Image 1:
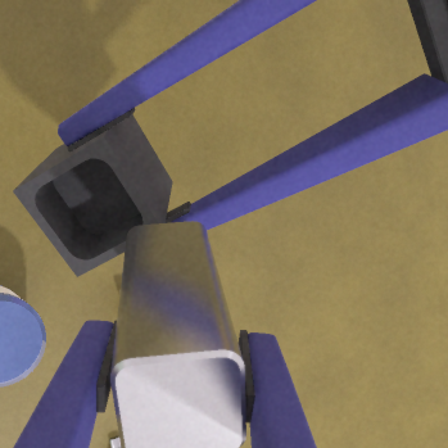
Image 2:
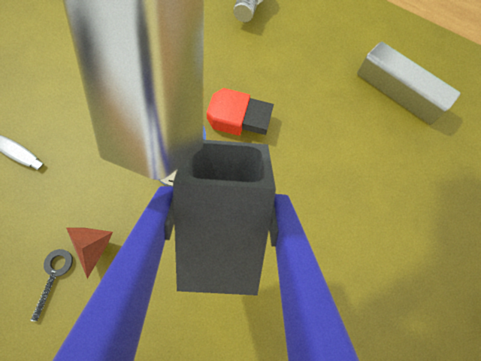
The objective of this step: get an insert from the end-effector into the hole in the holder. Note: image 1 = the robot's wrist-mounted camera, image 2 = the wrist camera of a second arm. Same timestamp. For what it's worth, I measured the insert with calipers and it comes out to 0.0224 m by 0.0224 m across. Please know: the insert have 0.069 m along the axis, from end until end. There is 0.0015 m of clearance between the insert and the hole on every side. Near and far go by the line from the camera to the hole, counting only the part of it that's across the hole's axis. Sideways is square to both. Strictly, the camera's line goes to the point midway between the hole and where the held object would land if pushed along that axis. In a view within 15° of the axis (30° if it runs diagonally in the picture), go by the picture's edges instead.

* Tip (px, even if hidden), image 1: [169, 259]
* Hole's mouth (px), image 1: [89, 211]
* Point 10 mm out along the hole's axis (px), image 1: [82, 224]
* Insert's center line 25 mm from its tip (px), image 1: [172, 298]
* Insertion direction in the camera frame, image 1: [0.00, -0.50, 0.87]
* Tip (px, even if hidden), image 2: [153, 151]
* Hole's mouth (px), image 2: [226, 160]
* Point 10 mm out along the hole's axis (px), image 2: [228, 134]
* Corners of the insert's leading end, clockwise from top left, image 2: [98, 157], [148, 126], [204, 145], [160, 182]
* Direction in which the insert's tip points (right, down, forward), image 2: [-0.08, 0.78, 0.62]
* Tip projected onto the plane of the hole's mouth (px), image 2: [155, 180]
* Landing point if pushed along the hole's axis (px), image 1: [171, 246]
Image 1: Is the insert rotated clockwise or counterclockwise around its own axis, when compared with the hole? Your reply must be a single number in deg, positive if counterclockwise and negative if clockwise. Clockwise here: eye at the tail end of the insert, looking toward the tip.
-26.1
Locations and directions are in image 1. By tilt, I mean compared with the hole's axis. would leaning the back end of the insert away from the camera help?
yes
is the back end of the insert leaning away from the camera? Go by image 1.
no
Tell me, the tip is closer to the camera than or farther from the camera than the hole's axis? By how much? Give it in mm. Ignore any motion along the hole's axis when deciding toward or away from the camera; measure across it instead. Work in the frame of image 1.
1.9 mm farther
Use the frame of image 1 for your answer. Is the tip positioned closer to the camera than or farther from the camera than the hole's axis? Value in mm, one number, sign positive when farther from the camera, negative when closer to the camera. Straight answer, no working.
+1.9
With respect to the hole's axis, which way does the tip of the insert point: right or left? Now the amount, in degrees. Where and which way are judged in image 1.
4.1 degrees left
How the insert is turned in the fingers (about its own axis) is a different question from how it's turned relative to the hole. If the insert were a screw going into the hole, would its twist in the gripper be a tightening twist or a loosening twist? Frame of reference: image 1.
It would be a loosening twist of 8.2 degrees.
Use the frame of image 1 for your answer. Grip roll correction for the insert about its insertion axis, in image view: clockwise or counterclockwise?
clockwise
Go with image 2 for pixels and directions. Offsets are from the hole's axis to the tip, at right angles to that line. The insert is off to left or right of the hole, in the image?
Left
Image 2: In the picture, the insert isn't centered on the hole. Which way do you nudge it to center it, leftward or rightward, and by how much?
Rightward, 22.4 mm
